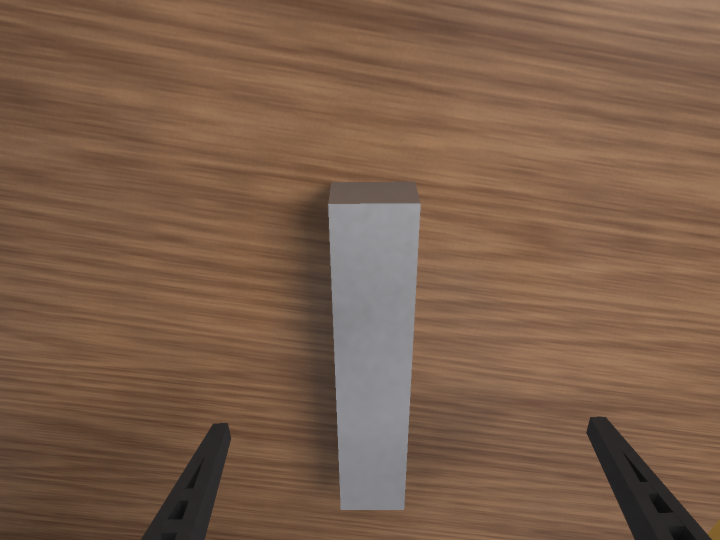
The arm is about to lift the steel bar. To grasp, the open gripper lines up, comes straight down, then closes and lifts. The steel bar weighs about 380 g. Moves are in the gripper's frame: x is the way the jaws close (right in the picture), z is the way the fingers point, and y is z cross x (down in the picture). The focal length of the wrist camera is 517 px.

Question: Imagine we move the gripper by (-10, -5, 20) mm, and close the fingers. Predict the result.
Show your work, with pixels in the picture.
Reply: Open fingertips: (210, 374) and (535, 368)
Their height above the table: 12 mm
Way in: clear.
The fingers overlap it by 5 mm from their tips.
Width at the pads: 23 mm
Once gripped, the pads press on it head-on.
Weight: about 380 g
Center of mass: (372, 368), 2 mm horizontally from the middle of where it's gripped
The pads can hold that.
Answer: It's held firmly, and lifts cleanly.
